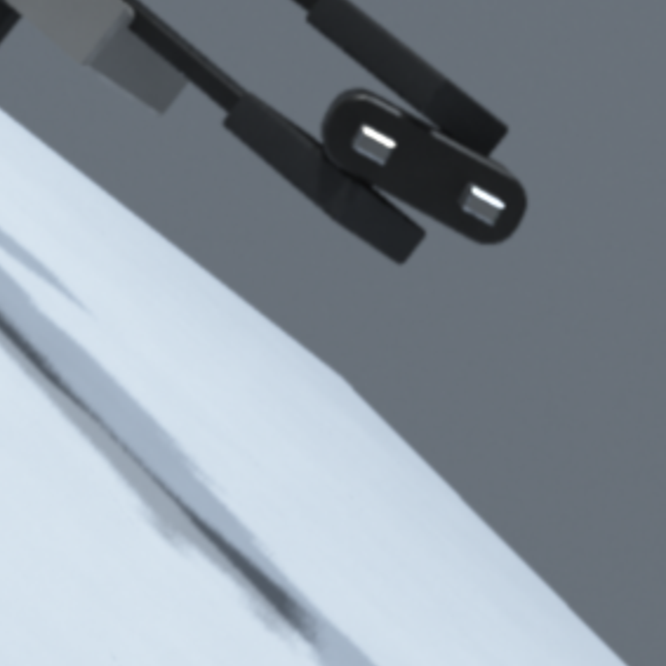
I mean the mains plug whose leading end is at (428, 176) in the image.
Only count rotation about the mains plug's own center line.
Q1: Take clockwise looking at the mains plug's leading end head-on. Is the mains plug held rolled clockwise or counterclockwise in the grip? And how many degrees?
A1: 9 deg counterclockwise
